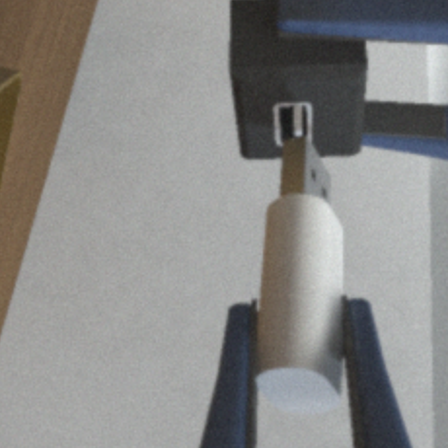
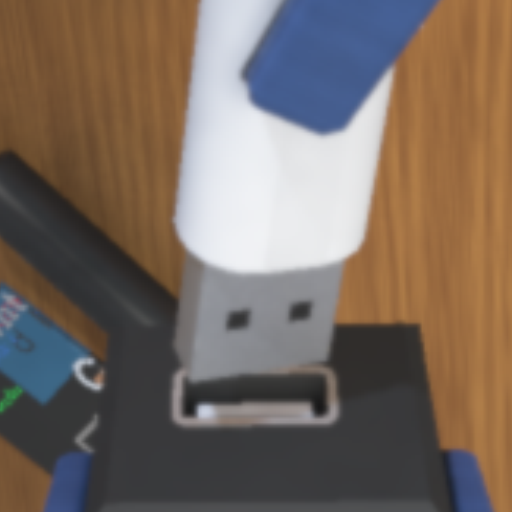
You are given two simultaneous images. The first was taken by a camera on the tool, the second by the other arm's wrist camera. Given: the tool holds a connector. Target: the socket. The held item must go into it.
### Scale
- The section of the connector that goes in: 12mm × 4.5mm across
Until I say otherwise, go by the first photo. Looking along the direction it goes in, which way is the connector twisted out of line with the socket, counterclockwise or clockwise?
It's twisted 20° counterclockwise out of line.
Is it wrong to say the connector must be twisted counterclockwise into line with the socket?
Yes
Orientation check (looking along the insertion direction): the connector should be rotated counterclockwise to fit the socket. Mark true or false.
False
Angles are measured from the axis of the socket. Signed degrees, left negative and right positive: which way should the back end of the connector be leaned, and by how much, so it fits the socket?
+4°
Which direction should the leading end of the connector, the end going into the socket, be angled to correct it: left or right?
left
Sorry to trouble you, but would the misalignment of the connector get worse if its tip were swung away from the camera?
Yes
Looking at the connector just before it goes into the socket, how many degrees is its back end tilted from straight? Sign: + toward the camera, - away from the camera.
+8°
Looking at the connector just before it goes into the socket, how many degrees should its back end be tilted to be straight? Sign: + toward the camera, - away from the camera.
-8°
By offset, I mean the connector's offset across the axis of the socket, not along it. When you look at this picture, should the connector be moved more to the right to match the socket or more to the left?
left
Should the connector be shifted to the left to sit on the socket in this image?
Yes
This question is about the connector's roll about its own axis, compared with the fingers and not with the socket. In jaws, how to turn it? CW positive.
+20°
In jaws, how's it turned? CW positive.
-20°
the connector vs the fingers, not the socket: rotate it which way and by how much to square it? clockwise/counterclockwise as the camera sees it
clockwise, 20°
